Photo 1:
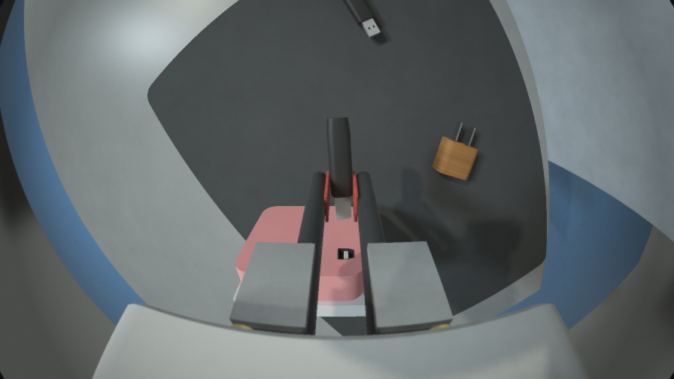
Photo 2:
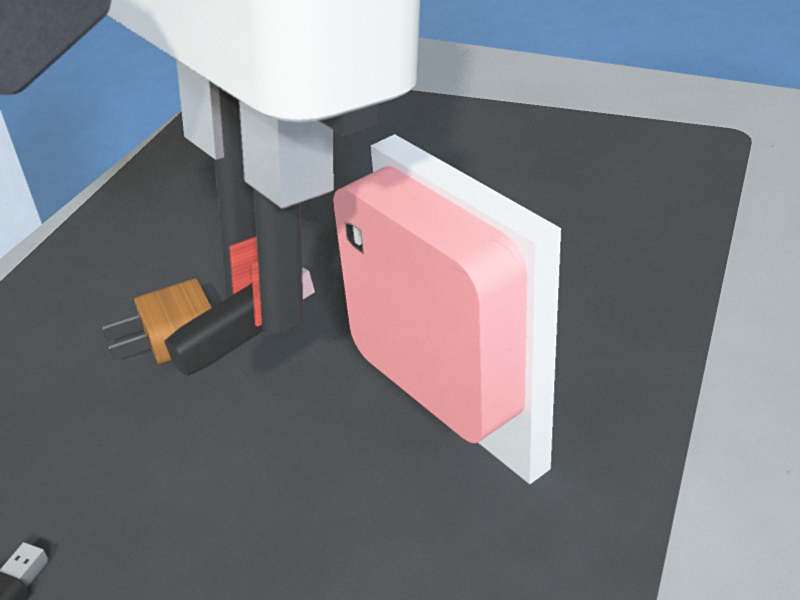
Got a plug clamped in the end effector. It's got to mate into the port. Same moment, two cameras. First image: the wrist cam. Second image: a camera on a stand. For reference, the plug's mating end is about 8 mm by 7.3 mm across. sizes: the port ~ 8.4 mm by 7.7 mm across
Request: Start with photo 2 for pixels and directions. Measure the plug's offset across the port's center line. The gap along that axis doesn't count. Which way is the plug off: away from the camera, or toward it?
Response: away
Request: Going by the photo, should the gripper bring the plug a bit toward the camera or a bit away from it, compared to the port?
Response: A bit toward the camera, 2 mm.
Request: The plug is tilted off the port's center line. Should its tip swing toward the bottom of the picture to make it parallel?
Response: yes
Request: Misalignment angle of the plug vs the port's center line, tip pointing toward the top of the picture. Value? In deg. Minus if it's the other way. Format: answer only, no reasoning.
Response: +4.0
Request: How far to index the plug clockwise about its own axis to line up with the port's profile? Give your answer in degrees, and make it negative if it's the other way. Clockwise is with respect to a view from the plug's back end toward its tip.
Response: +5.5
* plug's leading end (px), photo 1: [343, 215]
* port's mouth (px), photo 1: [346, 253]
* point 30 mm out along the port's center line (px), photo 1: [346, 201]
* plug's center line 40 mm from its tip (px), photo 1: [337, 132]
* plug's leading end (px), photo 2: [305, 276]
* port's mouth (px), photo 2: [354, 236]
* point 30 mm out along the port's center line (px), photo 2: [273, 278]
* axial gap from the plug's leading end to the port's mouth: 20 mm
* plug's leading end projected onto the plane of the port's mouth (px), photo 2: [357, 248]
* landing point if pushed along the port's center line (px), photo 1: [343, 248]
